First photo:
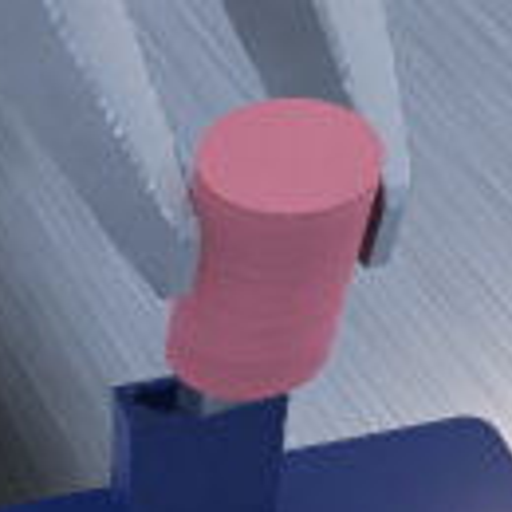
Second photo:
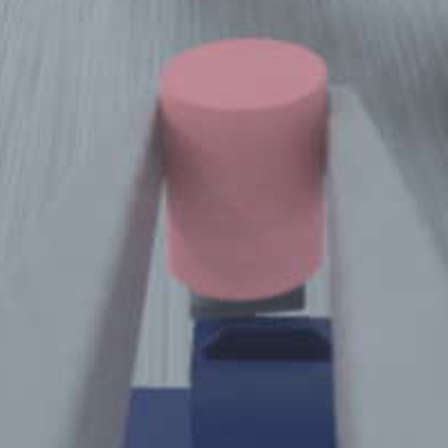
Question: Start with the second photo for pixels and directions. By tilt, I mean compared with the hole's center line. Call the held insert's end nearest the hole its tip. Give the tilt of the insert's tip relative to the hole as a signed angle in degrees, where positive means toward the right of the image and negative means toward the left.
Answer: +2°
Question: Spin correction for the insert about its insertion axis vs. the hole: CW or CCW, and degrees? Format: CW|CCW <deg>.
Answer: CW 7
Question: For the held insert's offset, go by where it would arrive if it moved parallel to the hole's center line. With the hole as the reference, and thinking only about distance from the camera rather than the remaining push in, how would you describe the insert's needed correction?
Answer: Closer to the camera
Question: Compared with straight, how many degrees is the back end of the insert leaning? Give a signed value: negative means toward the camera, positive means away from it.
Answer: +11°
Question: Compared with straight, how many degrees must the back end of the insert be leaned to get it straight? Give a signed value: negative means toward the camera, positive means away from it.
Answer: -11°
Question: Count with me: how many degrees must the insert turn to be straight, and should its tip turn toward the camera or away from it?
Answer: 11 degrees, away from the camera.
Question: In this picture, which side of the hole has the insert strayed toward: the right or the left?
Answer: It has strayed toward the left.
